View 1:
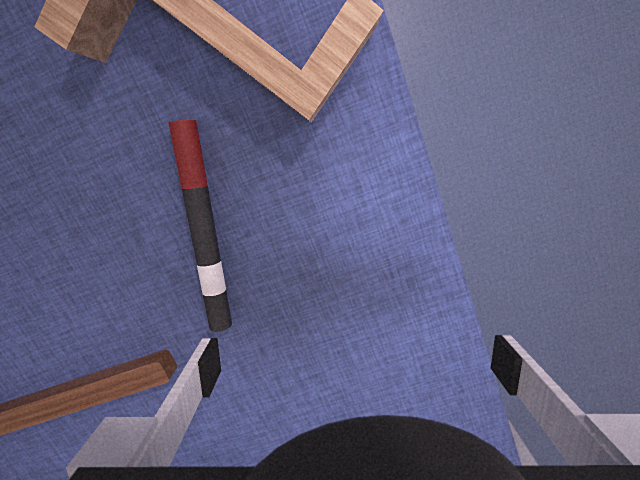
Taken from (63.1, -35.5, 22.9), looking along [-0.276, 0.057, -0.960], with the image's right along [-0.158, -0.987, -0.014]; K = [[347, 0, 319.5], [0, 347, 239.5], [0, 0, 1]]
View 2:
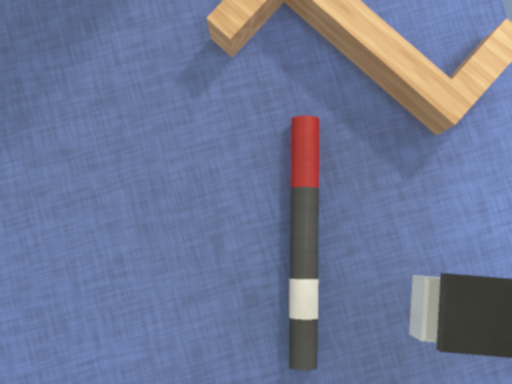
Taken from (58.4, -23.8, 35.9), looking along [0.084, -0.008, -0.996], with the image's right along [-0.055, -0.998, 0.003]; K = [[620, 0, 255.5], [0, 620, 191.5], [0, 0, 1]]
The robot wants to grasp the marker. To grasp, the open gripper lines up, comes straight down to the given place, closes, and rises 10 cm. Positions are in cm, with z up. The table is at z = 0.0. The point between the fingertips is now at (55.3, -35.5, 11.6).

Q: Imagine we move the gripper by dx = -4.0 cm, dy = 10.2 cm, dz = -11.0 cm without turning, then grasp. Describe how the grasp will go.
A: It's held firmly, and lifts cleanly.
